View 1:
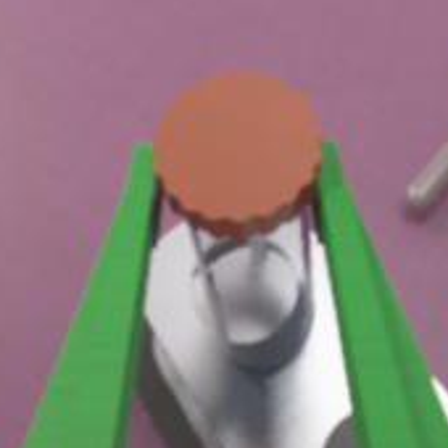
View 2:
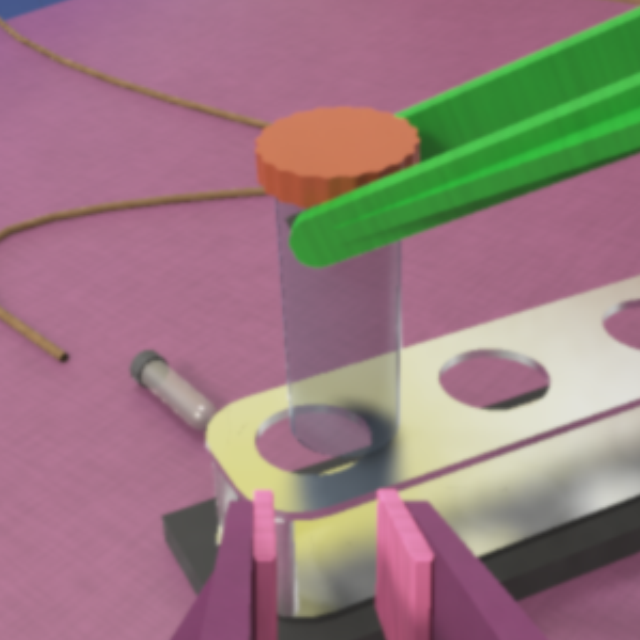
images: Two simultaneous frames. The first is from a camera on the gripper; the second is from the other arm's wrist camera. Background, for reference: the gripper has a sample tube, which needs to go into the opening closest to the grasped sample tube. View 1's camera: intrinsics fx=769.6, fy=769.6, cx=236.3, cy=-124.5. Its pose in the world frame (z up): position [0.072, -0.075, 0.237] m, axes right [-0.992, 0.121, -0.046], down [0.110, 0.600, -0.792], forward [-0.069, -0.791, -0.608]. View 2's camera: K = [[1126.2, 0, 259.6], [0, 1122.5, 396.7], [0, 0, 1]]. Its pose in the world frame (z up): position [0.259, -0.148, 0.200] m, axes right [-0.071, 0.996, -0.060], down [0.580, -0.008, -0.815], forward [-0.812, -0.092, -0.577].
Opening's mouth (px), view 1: [243, 284]
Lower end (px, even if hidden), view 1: [263, 311]
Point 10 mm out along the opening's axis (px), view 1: [241, 263]
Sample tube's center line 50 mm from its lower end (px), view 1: [244, 189]
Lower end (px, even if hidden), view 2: [344, 424]
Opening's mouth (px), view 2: [312, 437]
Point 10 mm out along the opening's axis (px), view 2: [311, 399]
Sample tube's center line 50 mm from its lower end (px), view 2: [338, 219]
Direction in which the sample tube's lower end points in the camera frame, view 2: [0.07, 0.79, 0.61]
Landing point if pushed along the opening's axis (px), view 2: [344, 427]
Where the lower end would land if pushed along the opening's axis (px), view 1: [263, 312]

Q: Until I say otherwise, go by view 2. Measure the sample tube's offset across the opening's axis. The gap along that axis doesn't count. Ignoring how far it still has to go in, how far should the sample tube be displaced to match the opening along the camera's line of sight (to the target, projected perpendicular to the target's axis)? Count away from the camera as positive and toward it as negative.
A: -3.5 mm

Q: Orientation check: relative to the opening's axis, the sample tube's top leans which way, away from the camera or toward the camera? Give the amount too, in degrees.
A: Toward, 3°

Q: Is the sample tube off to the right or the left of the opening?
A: It's off to the right.

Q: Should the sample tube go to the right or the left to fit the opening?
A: It should go to the left.

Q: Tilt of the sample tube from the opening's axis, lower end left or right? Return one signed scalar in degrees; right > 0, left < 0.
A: 0
